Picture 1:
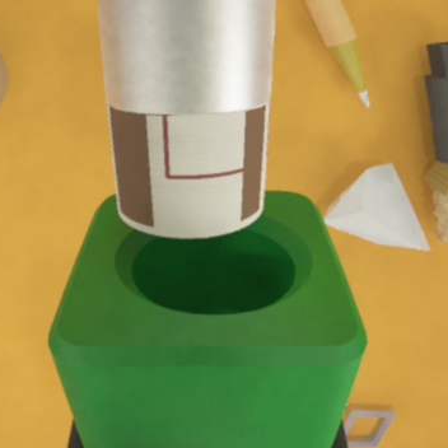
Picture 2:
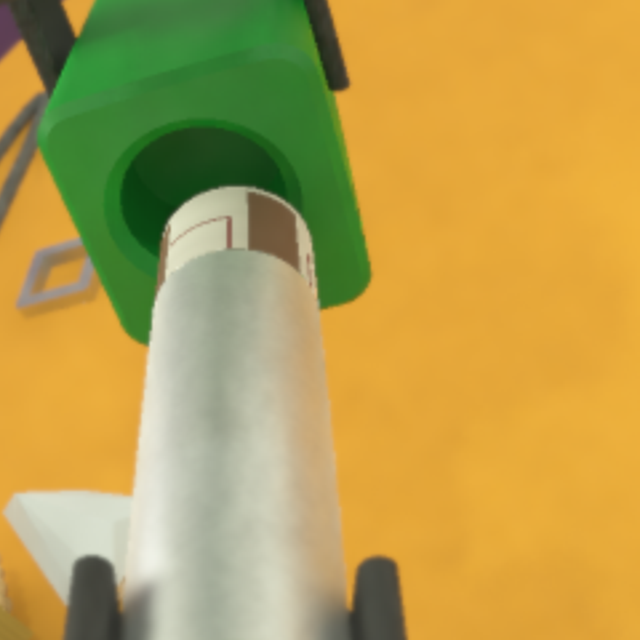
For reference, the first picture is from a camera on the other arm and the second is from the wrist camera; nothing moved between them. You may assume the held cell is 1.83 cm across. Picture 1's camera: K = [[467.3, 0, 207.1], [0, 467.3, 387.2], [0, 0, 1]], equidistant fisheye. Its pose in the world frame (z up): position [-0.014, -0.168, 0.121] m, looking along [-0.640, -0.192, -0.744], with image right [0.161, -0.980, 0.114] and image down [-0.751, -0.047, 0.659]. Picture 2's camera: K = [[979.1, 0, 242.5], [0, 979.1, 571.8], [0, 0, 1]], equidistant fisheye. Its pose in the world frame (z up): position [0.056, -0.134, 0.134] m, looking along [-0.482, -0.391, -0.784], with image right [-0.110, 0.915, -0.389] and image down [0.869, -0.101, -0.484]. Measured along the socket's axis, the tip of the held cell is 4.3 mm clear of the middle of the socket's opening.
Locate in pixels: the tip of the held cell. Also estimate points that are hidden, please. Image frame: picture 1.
(190, 204)

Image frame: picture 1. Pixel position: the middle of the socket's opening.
(213, 251)

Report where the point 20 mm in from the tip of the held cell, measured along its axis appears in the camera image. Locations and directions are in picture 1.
(187, 49)

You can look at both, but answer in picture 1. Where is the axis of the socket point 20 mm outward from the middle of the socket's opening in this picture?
(214, 93)

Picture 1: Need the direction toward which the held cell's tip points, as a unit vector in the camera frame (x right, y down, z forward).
[0.00, 0.65, 0.76]

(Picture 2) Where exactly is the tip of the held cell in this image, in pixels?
(236, 250)

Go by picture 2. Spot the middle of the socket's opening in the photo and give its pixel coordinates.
(202, 208)

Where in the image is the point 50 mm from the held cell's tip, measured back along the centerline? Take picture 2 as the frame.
(235, 564)

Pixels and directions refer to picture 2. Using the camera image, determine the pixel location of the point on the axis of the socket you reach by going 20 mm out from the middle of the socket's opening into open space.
(197, 297)

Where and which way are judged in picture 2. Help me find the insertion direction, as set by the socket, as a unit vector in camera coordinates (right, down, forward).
[0.00, -0.77, 0.64]

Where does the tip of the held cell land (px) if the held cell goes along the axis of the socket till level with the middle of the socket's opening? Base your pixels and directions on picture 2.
(236, 233)

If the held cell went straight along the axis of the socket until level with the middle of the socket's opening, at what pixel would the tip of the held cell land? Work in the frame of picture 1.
(191, 233)

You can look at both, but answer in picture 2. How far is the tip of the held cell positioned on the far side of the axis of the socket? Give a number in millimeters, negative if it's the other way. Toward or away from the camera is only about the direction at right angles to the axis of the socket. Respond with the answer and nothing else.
3.5

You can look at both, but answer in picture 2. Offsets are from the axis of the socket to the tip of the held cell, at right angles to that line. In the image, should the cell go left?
Yes

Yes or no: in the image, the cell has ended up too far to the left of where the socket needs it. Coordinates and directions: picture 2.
No

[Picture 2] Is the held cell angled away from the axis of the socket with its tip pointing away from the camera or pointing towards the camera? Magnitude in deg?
0°

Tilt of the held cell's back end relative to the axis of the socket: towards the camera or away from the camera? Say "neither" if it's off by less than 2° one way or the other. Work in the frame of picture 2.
neither
